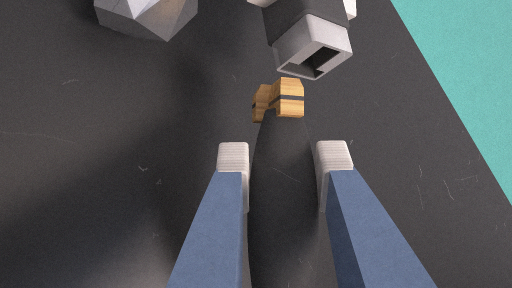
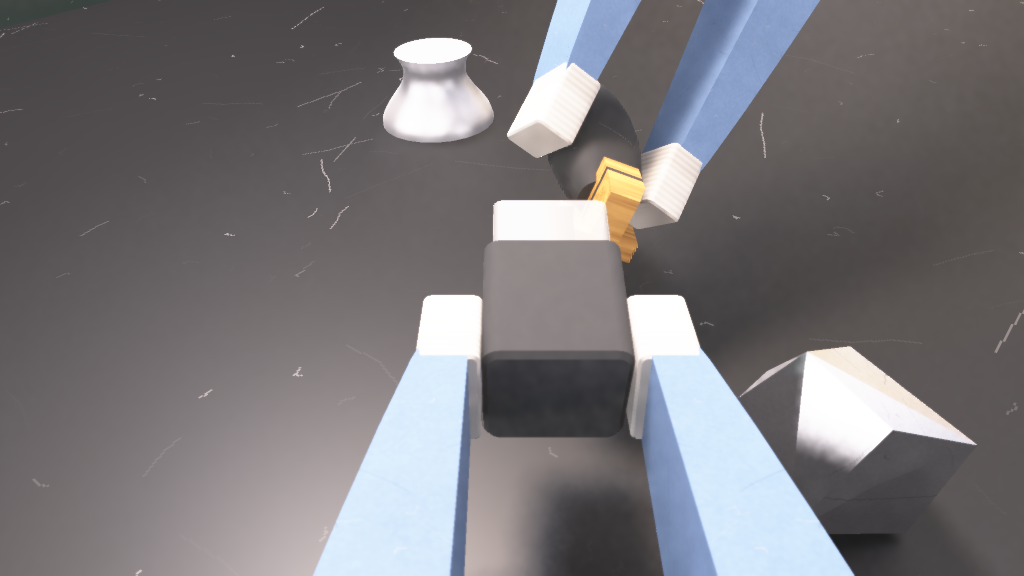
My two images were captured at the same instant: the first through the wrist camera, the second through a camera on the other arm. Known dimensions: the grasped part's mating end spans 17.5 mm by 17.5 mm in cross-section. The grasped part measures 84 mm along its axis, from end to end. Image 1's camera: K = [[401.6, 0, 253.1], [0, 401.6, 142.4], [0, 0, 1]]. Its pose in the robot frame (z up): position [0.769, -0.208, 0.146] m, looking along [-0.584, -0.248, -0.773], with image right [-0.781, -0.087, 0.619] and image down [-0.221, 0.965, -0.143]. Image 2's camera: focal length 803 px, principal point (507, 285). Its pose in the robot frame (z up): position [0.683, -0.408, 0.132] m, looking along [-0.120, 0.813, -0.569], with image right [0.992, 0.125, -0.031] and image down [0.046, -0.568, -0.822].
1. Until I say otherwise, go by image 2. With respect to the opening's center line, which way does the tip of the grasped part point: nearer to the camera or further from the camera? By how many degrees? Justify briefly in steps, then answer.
Tip at (611, 225)
50 mm back along its center line: (589, 134)
If it were straight, that would be at (593, 87)
The difference has a component of 42.2 px further from the camera
At about 3.29 px/mm, that's 42.2 / 3.29 = 12.8 mm
Its tail end leans asin(12.8 / 50) = 15° that way, so its tip points nearer to the camera
So: nearer, 15°
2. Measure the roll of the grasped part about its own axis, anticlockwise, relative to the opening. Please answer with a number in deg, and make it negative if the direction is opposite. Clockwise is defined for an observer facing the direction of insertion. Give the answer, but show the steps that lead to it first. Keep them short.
Across its tip, its midline runs from (580, 214) to (641, 235)
Matched to the opening, that would run from (577, 225) to (644, 225)
So it's rolled about 21° anticlockwise
So: 21
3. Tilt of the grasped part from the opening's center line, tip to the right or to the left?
right
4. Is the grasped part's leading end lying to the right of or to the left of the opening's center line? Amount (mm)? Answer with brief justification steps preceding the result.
Tip at (611, 225), opening at (547, 241)
Gap along the axis ≈ 9.3 mm
Pushed straight in, it lands at (615, 257)
Its miss has a component of 65.6 px to the right
Scale that way ≈ 5.14 px/mm
Offset = 65.6 / 5.14 = 12.8 mm
So: right, 12.8 mm
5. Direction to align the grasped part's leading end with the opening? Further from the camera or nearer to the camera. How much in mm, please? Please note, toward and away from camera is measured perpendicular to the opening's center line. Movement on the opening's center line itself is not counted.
nearer, 6.1 mm
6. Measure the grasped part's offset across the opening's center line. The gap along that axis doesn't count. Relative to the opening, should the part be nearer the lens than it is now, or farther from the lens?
Nearer
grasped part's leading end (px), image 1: (283, 83)
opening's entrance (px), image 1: (314, 62)
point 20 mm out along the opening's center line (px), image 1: (325, 111)
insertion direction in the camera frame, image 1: [-0.14, -0.93, 0.34]
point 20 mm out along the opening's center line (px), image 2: (544, 175)
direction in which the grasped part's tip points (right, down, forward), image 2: [0.00, 0.53, -0.85]
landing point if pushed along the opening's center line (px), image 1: (278, 60)
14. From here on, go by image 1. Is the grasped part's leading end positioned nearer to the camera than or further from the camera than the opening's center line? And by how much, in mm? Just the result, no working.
nearer, 7.0 mm
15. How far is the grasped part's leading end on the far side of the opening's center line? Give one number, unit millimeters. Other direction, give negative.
-7.0
